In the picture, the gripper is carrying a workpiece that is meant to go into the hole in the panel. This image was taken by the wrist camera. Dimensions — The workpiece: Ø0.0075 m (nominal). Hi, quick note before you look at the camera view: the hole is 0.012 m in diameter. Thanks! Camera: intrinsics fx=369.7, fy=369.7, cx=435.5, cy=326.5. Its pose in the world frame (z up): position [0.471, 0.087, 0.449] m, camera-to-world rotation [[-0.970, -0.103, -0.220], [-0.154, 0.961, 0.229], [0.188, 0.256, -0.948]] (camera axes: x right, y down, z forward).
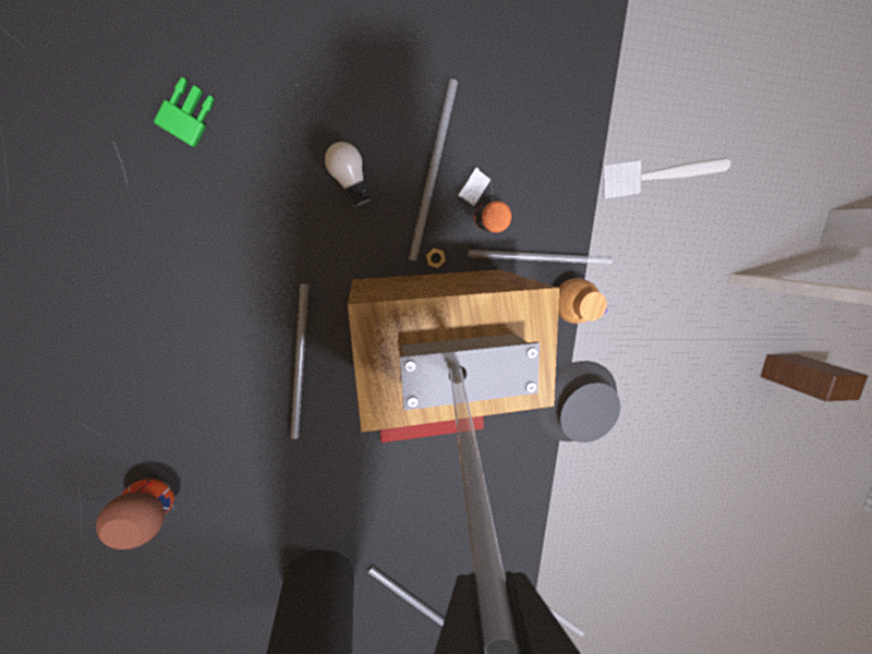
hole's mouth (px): [457, 374]
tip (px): [455, 371]
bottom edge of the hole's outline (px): [457, 383]
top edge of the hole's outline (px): [457, 365]
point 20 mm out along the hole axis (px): [466, 387]
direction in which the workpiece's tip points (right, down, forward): [-0.01, -0.26, 0.97]
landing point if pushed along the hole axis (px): [455, 370]
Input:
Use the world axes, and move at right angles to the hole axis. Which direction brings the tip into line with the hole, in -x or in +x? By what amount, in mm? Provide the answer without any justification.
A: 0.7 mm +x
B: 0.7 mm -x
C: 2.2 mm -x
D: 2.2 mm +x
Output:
C
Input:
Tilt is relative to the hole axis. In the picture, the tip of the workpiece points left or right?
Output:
right
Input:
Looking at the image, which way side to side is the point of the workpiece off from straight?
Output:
Right
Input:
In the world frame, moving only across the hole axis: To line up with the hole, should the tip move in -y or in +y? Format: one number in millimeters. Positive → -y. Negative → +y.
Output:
-2.8
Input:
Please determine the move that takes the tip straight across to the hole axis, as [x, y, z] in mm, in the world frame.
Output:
[-2.2, 2.8, 0.0]
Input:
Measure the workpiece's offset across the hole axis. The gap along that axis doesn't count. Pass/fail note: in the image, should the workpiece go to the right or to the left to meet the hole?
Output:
To the right
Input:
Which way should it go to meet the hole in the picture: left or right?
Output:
Right
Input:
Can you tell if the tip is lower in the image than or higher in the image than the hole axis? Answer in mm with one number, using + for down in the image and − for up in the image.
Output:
-3.1
